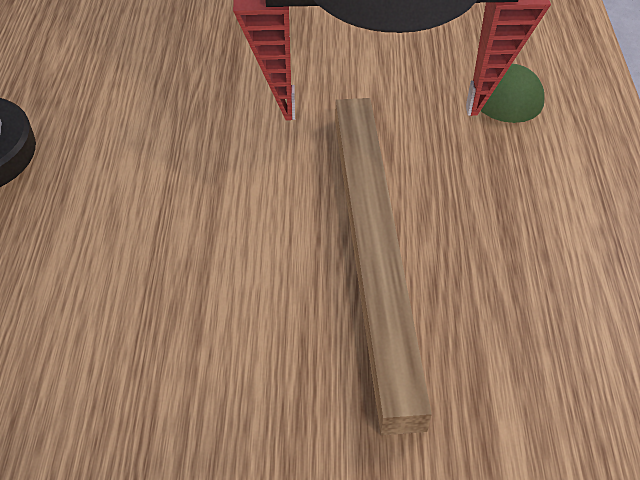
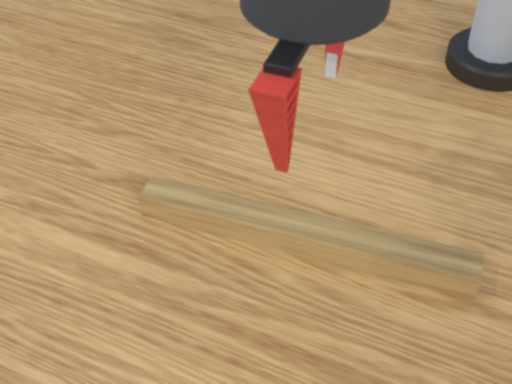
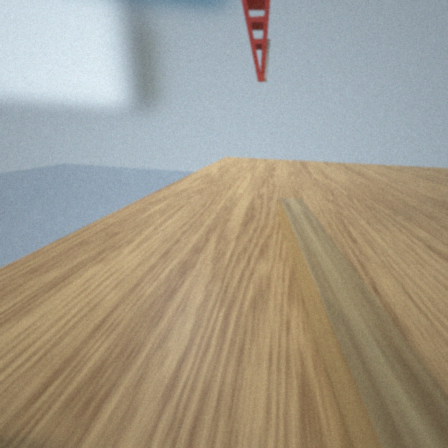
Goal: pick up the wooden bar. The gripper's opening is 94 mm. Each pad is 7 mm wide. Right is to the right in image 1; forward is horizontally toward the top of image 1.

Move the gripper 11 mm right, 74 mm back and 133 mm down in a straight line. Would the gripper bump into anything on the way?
Yes
